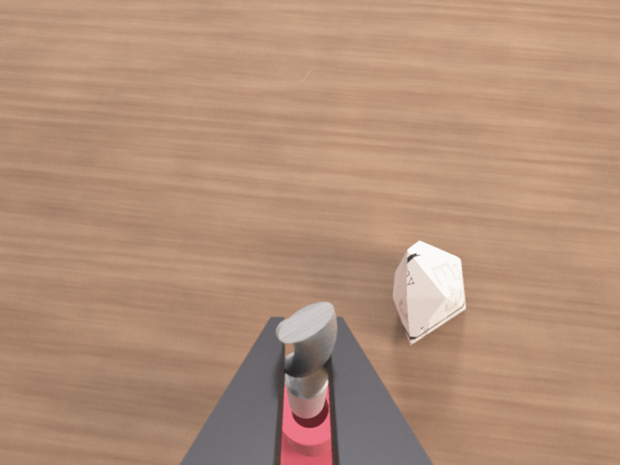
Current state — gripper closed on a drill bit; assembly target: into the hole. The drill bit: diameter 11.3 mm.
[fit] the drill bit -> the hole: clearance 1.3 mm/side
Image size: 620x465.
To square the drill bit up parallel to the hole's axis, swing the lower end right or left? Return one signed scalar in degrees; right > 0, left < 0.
1

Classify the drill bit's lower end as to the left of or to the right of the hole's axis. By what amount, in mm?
left, 0.5 mm

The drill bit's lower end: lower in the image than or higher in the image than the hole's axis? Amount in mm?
lower, 1.6 mm

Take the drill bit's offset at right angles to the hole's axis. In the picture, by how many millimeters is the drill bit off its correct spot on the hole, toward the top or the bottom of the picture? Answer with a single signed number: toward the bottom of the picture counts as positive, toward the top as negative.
+1.6 mm
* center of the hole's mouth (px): (309, 408)
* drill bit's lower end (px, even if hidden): (306, 400)
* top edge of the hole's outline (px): (309, 388)
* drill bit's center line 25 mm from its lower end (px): (306, 385)
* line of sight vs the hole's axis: 8 deg
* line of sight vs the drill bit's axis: 9 deg
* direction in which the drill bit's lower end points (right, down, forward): [0.00, 0.43, 0.90]

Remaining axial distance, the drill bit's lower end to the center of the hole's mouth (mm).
Hard to tell from nearly end-on: roughly 11 to 33 mm. A side view would settle it.
